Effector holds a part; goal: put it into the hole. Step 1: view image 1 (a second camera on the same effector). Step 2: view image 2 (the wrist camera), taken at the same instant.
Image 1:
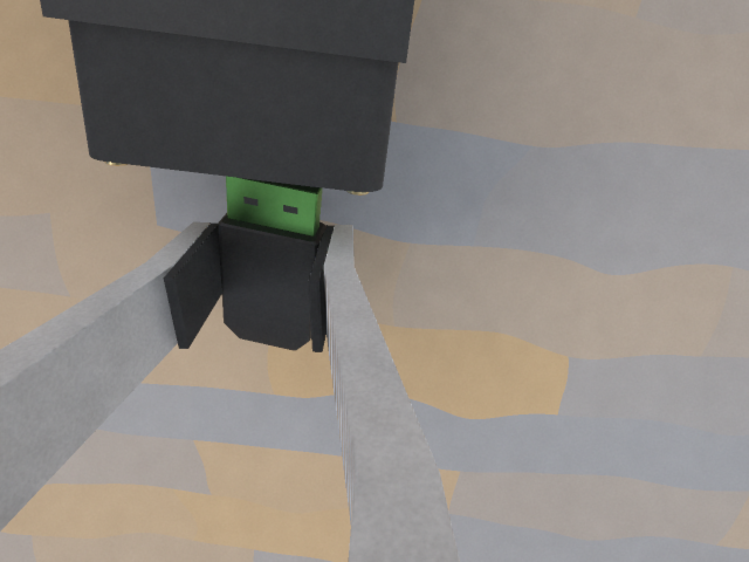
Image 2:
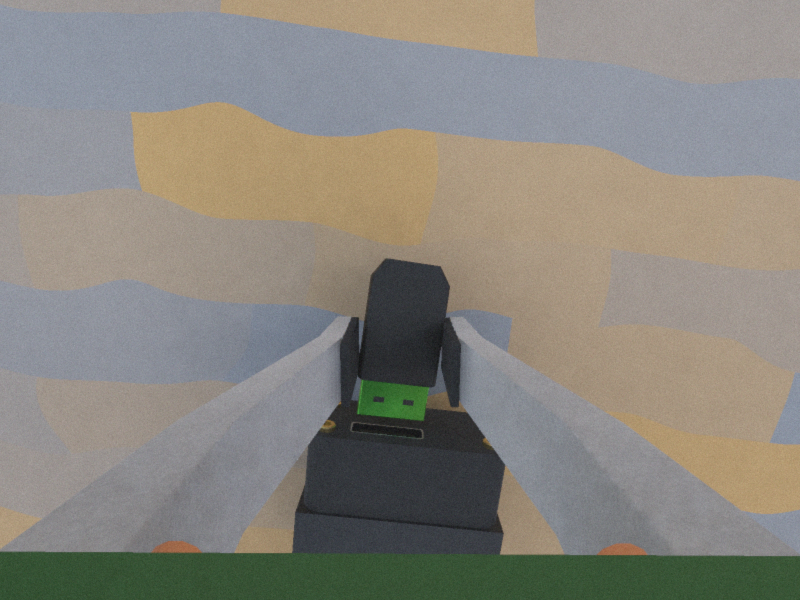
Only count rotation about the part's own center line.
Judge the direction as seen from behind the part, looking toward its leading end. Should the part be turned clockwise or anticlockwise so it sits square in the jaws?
Clockwise
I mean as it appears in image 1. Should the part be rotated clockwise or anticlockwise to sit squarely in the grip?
Anticlockwise
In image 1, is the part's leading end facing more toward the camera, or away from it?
Toward
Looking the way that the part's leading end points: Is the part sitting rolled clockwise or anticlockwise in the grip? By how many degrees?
Anticlockwise, 8°
